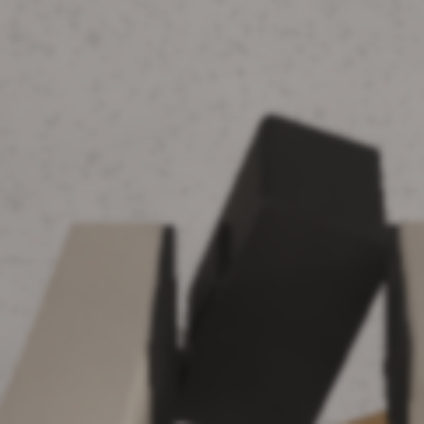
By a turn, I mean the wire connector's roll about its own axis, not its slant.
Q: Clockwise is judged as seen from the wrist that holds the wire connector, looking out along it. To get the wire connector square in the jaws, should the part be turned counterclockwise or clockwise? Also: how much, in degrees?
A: 20.9° counterclockwise
